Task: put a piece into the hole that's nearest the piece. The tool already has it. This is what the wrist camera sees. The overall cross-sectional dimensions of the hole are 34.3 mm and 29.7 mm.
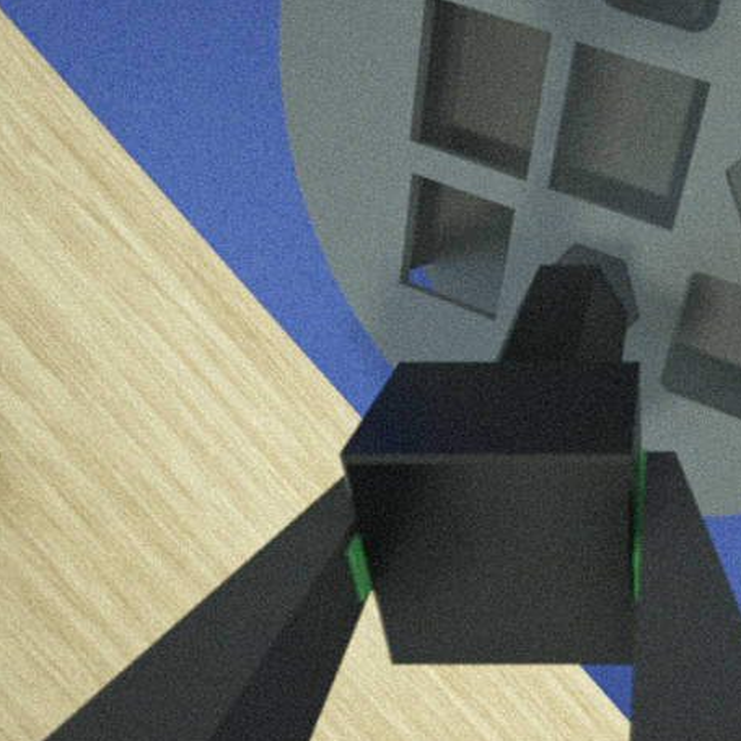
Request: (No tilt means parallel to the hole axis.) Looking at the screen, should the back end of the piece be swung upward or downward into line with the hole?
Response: upward
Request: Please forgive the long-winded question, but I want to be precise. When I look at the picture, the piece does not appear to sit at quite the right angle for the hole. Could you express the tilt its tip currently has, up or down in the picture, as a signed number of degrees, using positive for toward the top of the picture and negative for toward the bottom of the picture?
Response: +16.5°
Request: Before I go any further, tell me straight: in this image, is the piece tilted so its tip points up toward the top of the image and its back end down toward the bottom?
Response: Yes
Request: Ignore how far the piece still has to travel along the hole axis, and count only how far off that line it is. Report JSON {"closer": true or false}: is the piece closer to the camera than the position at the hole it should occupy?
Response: {"closer": true}
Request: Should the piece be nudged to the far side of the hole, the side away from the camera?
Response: Yes
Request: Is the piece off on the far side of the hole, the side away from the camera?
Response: No
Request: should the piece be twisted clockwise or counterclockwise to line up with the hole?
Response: clockwise
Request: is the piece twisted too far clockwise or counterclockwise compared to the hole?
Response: counterclockwise
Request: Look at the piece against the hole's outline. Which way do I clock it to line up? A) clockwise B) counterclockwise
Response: A
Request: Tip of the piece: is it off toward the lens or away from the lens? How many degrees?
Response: Away from the lens, 12.6°
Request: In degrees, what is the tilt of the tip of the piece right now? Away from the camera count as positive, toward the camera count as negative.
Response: +12.6°
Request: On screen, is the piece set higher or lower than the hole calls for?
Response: lower
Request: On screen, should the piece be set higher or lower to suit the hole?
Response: higher
